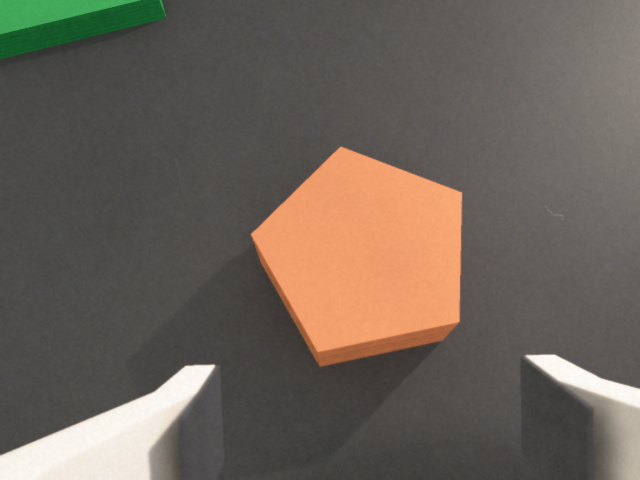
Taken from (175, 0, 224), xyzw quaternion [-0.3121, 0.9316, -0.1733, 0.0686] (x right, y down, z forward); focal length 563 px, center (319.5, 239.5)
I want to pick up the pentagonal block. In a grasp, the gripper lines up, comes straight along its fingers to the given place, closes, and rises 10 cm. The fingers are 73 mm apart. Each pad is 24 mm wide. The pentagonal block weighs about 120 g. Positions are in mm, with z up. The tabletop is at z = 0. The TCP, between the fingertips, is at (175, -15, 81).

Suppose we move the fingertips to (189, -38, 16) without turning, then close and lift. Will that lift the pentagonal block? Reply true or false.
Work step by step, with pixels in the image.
Open fingertips: (263, 351) and (461, 345)
Their height above the table: 16 mm
Way in: clear.
The fingers overlap it by 16 mm from their tips.
Width at the pads: 55 mm
Once gripped, the pads press on it about 20° from head-on.
Weight: about 120 g
Center of mass: (363, 260)
The pads can hold that.
Answer: true

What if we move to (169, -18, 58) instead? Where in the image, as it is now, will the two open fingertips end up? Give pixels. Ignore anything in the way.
(256, 424) and (515, 416)
